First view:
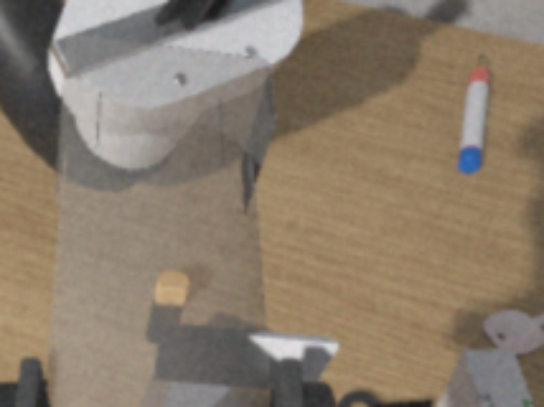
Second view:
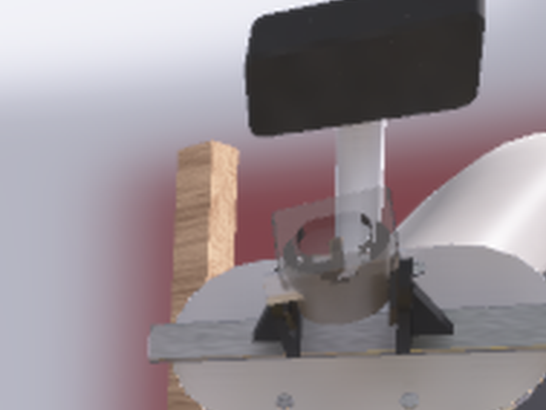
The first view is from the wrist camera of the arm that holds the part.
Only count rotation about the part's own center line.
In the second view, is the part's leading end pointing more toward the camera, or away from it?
Toward

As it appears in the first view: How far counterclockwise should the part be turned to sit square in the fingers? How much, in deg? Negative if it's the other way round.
8

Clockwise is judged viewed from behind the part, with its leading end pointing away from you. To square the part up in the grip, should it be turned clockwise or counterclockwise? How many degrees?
Counterclockwise, 8°

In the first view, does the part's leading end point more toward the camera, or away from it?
Away
